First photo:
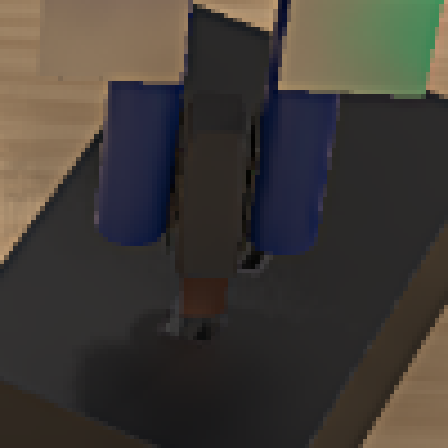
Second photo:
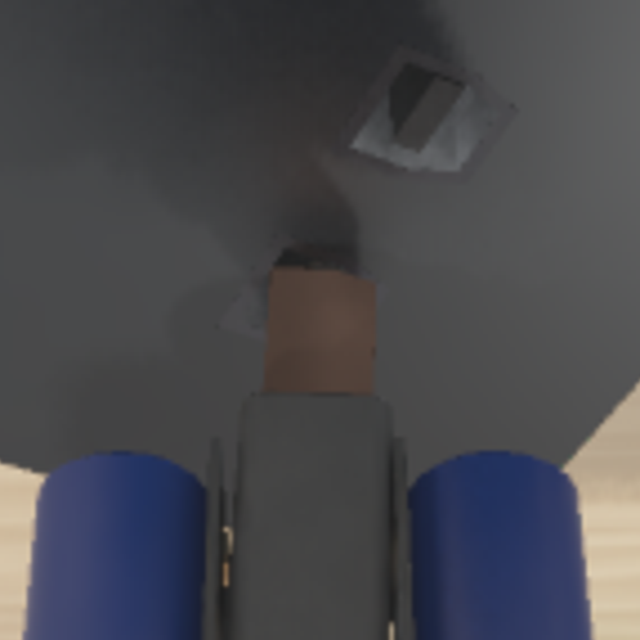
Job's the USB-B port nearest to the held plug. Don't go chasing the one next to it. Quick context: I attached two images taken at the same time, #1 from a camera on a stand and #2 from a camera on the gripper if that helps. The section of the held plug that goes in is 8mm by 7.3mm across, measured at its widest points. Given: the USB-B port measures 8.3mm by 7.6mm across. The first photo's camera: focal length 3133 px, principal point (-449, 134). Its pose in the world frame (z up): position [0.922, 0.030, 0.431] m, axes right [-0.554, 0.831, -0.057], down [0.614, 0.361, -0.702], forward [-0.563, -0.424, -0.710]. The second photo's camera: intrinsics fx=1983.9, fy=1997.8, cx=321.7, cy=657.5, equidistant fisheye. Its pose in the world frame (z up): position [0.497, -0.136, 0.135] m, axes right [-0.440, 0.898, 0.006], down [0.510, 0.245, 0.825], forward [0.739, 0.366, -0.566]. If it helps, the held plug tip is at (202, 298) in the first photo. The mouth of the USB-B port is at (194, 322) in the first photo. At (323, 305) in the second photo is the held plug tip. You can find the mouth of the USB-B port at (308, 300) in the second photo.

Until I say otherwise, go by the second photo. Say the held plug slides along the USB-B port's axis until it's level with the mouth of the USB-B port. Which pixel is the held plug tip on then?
(323, 274)
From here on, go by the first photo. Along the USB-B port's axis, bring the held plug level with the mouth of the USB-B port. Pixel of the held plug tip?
(201, 310)
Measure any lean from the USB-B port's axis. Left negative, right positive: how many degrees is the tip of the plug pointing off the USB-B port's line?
2°
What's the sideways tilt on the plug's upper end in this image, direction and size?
Left, 2°
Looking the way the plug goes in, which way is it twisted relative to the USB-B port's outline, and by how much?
Counterclockwise, 26°
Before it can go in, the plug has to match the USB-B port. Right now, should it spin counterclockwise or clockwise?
clockwise
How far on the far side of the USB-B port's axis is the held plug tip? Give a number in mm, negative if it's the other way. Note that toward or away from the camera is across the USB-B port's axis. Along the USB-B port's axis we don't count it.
+3
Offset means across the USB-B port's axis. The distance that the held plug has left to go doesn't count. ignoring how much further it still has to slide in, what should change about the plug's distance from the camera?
make it closer
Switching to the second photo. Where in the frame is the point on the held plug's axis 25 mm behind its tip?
(309, 605)
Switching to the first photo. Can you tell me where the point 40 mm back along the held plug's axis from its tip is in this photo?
(215, 139)
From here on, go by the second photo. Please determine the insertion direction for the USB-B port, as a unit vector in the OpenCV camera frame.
[-0.01, -0.82, 0.57]
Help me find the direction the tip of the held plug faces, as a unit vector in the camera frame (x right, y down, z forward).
[0.04, -0.86, 0.52]
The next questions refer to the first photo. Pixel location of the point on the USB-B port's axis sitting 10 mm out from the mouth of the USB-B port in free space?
(199, 281)
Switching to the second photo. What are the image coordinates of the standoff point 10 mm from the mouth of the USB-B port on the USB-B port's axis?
(308, 403)
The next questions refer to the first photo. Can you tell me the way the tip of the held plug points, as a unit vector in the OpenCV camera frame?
[0.11, 0.66, 0.74]
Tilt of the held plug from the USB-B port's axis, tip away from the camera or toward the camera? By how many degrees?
away, 4°
